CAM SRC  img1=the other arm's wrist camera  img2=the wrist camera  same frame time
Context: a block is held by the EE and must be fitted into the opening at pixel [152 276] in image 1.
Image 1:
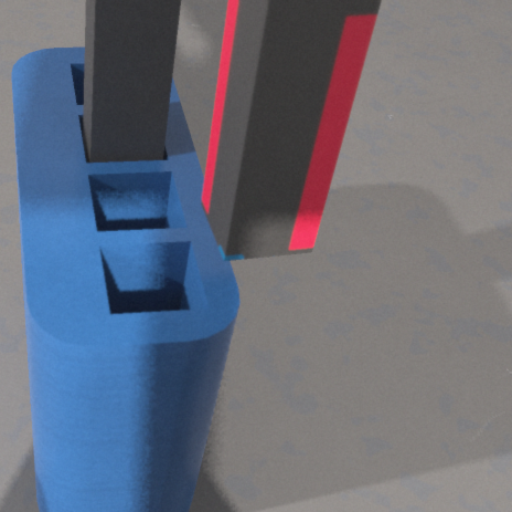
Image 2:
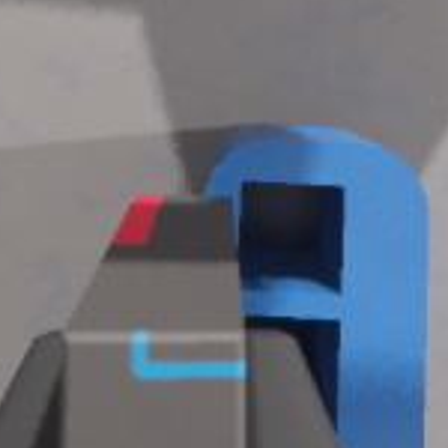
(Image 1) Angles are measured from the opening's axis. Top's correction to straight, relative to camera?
2° toward the camera.

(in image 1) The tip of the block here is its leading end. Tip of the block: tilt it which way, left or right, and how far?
2° to the left

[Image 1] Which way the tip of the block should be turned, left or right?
It should be turned to the left.

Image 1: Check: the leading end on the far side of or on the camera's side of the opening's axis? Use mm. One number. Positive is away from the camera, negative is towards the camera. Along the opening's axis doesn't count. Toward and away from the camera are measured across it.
5.8

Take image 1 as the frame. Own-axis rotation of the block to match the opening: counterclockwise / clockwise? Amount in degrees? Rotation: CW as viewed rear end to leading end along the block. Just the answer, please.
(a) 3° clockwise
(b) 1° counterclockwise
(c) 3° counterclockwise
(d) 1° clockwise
a
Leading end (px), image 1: (254, 230)
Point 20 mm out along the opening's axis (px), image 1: (163, 178)
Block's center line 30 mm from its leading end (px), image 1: (289, 53)
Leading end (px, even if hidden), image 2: (183, 245)
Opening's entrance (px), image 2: (291, 237)
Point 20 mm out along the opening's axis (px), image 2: (298, 258)
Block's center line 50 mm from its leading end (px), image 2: (168, 336)
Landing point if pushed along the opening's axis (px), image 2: (185, 237)
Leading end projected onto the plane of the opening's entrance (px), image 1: (245, 267)

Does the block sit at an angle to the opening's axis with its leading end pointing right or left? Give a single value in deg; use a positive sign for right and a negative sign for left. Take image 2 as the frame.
-1

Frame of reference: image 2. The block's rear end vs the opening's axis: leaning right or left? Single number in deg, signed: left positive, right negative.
-1
